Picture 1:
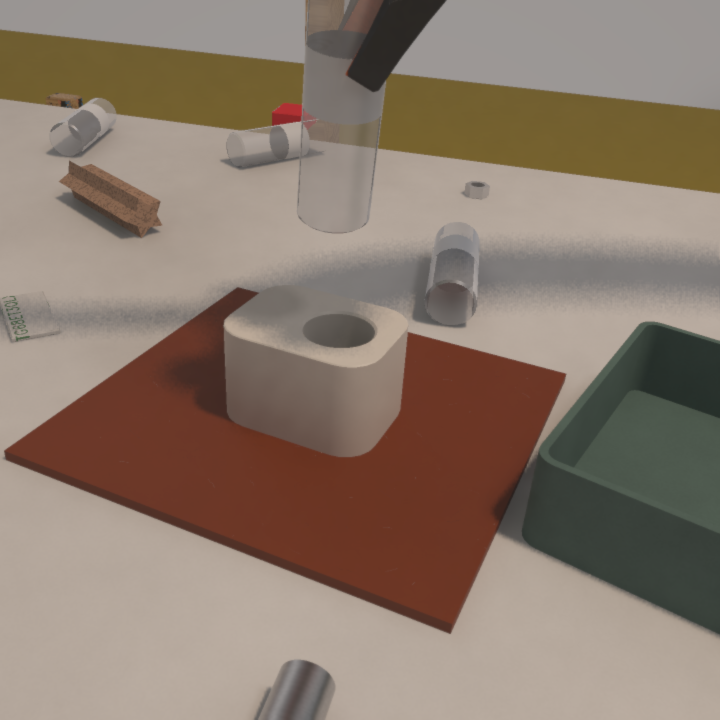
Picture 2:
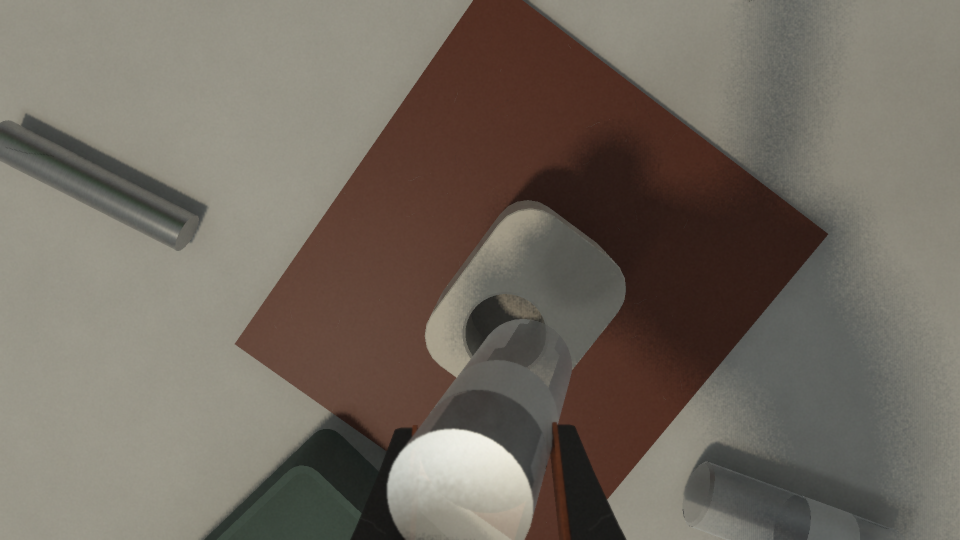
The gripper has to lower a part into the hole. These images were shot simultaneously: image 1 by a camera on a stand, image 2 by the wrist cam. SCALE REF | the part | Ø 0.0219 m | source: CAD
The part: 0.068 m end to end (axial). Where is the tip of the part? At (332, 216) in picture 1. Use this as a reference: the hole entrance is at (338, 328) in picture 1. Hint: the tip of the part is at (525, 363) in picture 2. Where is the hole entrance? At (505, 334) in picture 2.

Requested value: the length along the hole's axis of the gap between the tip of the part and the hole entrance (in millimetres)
36

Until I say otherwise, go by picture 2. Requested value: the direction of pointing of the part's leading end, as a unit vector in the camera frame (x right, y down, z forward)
[0.20, -0.17, 0.96]

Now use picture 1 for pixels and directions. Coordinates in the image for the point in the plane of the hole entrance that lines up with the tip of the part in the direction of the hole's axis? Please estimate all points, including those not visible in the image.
(328, 321)

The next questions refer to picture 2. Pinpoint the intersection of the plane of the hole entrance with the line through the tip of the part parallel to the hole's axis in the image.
(523, 326)

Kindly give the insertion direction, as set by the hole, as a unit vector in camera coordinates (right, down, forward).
[0.04, -0.16, 0.99]

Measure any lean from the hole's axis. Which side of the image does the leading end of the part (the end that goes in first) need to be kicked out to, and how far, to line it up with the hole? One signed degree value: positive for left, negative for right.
9.4°

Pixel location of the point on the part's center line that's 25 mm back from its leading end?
(507, 399)

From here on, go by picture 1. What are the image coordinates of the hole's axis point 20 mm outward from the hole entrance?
(341, 271)

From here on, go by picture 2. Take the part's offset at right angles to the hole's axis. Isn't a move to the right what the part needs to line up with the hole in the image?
No

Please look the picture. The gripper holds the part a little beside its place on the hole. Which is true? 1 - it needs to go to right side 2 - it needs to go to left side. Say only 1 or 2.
2

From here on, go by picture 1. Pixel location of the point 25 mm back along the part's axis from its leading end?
(339, 138)

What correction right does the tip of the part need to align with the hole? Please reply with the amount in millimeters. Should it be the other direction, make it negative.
3

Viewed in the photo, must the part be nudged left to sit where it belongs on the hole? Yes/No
No
